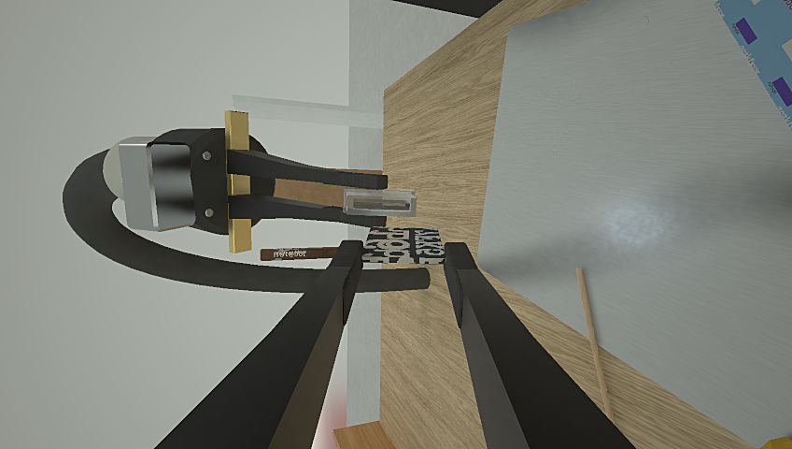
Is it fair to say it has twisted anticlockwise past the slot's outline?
Yes

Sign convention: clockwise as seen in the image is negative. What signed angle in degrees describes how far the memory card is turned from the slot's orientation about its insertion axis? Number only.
3

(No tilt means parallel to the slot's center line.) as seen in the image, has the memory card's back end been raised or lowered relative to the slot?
it's been lowered.

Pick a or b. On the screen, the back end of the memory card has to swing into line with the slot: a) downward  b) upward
b

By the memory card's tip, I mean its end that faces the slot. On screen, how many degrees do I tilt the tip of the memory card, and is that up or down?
4°, down

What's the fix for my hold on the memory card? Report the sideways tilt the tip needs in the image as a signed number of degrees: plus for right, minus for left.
-8°

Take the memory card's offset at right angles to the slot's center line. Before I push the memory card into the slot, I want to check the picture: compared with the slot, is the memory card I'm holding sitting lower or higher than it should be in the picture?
lower

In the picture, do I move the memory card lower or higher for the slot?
Move it higher in the picture.

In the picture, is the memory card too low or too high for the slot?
It's too low in the picture.

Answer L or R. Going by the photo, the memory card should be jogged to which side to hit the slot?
L

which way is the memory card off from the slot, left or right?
right
